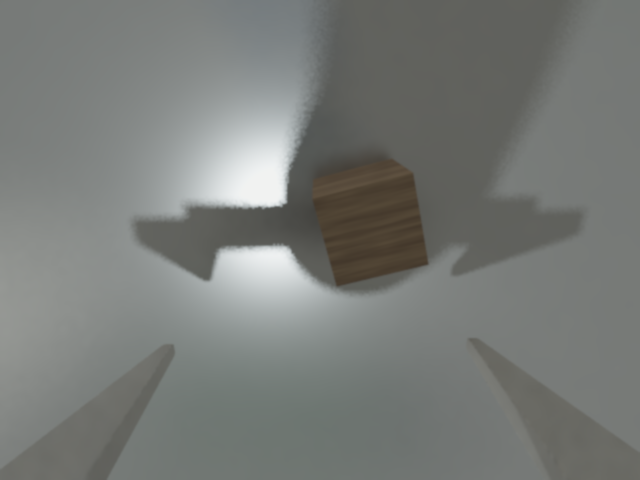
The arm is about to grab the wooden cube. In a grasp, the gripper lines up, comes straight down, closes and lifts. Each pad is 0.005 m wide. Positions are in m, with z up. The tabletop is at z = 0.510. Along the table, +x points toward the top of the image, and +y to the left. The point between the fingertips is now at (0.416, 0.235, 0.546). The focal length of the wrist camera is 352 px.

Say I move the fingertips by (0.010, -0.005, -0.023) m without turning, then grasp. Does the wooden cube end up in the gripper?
No.

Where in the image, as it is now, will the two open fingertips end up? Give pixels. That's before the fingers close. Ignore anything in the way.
(205, 289) and (458, 284)
